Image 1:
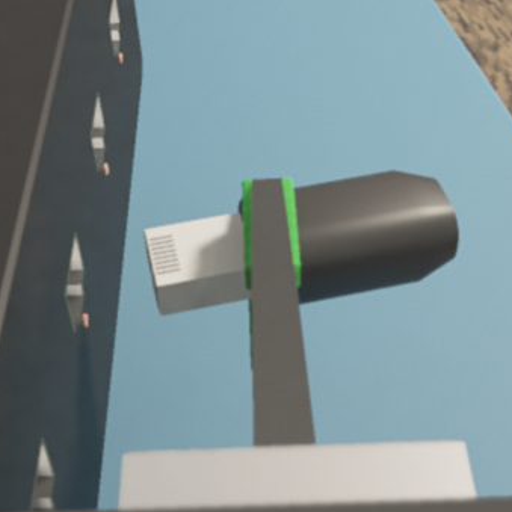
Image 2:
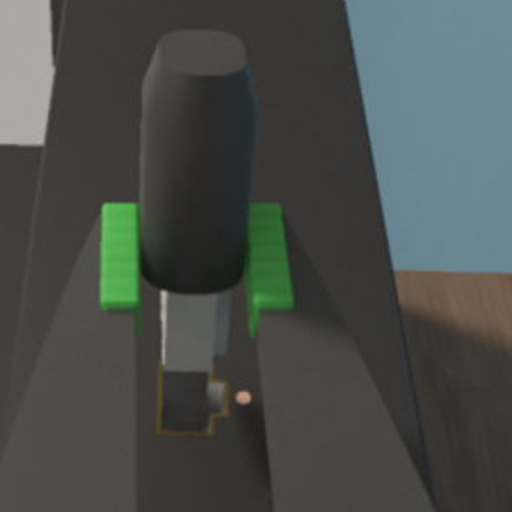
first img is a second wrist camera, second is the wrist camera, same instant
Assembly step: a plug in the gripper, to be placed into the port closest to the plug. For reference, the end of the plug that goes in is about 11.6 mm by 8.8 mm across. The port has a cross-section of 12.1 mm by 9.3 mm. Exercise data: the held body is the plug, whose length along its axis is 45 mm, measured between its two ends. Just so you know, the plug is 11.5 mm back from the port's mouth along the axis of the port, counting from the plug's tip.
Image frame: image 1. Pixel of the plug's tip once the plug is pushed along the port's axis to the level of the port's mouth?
(74, 276)
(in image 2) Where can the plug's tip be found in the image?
(185, 345)
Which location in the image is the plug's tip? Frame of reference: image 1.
(151, 272)
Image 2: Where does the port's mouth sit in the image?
(185, 397)
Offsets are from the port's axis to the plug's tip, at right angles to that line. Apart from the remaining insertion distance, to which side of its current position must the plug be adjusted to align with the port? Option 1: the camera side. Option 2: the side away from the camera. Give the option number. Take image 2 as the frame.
1
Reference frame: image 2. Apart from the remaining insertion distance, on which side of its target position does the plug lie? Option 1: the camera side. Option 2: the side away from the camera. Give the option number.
2
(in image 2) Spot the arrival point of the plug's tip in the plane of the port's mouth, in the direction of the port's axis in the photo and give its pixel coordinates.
(182, 393)
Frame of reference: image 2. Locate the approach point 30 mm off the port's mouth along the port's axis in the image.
(194, 259)
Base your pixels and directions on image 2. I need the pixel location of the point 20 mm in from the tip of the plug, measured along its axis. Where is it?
(192, 227)
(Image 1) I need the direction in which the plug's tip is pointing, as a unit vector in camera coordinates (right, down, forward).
[-0.98, 0.18, -0.11]
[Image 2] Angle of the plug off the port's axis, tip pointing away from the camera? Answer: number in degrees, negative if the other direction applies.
-12
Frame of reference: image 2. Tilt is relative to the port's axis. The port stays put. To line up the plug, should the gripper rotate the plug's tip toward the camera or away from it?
Rotate the tip 12° away from the camera.
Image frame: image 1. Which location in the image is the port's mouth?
(74, 281)
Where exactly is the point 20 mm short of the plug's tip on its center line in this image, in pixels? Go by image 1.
(282, 248)
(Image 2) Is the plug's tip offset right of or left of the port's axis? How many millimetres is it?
0.5 mm left
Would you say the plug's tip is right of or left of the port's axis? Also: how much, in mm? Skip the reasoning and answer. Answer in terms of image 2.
0.5 mm left
